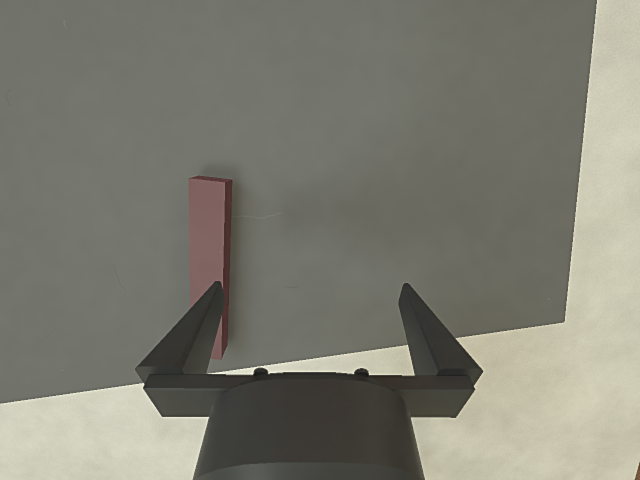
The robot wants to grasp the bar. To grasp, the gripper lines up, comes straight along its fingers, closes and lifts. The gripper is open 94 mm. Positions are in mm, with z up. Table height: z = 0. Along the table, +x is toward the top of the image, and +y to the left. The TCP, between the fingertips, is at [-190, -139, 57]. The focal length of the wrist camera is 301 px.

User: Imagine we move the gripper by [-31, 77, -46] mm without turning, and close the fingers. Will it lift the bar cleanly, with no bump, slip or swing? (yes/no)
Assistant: yes

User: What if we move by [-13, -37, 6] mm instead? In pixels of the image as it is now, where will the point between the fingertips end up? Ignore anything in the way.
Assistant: [382, 318]

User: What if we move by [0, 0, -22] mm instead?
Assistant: [312, 274]

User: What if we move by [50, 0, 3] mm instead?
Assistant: [311, 198]

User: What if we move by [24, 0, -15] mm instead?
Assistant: [312, 239]

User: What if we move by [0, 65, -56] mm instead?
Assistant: [221, 255]

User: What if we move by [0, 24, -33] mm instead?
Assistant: [275, 268]

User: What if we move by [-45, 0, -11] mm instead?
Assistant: [312, 349]
